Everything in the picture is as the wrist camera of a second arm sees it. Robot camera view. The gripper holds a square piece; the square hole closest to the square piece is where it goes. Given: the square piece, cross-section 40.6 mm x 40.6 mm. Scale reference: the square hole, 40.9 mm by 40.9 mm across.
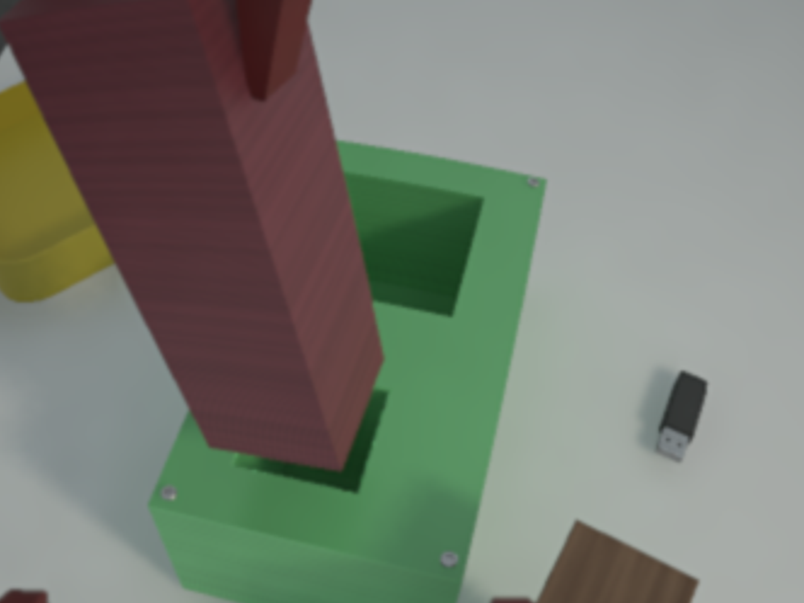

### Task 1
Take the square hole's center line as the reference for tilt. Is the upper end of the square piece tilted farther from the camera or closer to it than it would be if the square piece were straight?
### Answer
farther

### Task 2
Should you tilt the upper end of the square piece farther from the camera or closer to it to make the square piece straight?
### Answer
closer

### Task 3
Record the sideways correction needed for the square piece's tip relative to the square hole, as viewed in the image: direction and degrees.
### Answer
Left, 9°

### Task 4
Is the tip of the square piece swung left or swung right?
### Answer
It's swung right.

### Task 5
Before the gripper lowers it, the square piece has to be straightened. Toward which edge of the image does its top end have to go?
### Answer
Right

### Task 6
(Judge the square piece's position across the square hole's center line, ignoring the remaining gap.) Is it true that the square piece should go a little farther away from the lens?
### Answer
Yes

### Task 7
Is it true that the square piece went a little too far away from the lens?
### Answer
No

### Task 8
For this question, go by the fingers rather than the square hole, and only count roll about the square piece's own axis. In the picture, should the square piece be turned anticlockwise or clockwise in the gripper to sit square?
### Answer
clockwise

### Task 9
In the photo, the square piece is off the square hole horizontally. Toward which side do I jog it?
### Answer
The right side

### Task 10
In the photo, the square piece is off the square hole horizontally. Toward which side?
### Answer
The left side

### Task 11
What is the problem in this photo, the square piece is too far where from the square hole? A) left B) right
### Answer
A

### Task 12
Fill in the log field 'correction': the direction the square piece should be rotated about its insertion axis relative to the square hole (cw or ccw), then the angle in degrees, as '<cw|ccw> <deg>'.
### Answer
ccw 3

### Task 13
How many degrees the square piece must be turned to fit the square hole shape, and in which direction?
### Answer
3° counterclockwise

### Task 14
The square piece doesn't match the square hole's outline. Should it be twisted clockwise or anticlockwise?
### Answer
anticlockwise
